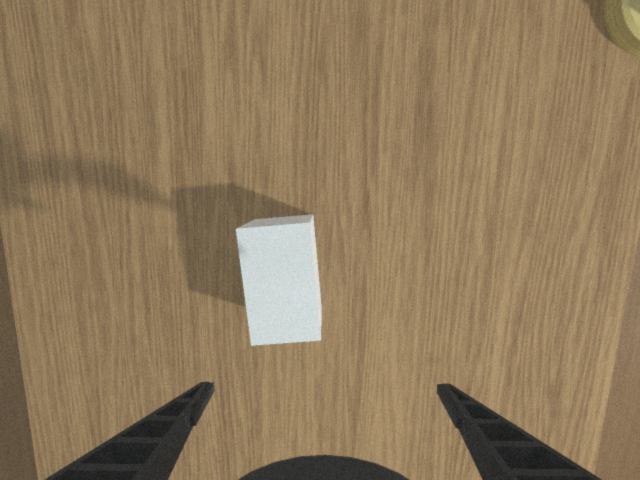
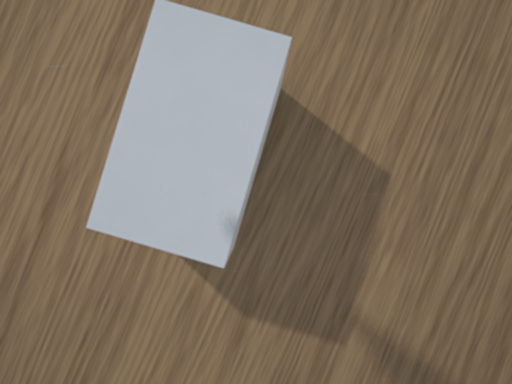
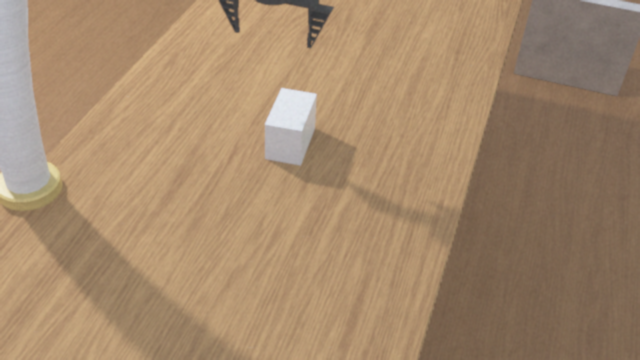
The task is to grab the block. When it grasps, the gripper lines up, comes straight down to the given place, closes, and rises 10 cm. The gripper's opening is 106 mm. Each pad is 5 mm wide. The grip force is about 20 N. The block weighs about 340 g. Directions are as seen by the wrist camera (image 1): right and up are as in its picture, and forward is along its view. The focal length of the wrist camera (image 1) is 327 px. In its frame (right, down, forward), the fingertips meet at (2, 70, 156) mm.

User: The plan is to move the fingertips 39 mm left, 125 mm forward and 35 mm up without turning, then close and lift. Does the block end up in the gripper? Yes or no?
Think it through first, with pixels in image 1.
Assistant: Open fingertips: (215, 280) and (338, 281)
Their height above the table: 45 mm
Way in: clear.
The fingers overlap it by 24 mm from their tips.
Width at the pads: 56 mm
Once gripped, the pads press on it head-on.
Weight: about 340 g
Center of mass: (284, 274), 4 mm horizontally from the middle of where it's gripped
The pads can hold that.
Answer: Yes

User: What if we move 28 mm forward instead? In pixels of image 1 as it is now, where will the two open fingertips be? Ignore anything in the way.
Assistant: (230, 364) and (418, 365)

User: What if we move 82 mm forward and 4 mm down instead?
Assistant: (250, 340) and (396, 341)

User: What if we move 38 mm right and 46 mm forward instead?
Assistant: (299, 353) and (471, 354)

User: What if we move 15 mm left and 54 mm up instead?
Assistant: (183, 273) and (405, 274)
